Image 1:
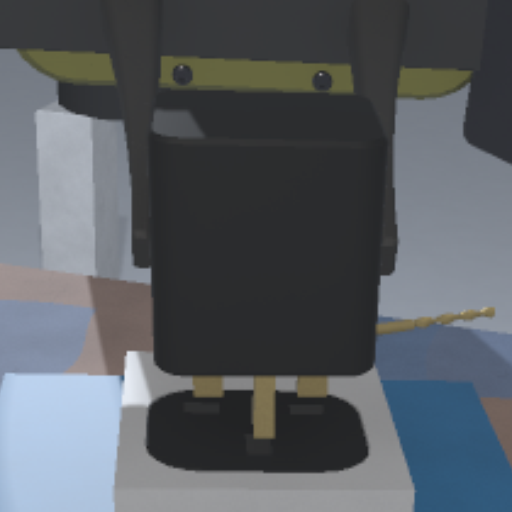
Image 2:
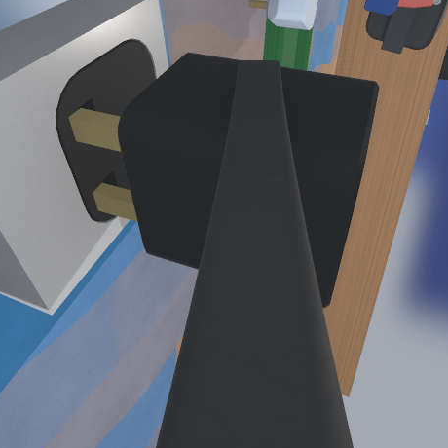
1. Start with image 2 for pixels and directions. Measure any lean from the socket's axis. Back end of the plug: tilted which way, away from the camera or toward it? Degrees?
Away from the camera, 2°
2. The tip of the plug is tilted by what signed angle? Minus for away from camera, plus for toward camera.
+2°
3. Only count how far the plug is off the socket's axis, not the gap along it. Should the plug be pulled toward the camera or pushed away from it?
pushed
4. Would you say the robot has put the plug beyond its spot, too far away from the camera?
No
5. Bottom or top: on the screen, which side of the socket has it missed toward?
bottom
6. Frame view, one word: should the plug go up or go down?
up
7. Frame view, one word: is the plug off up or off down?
down
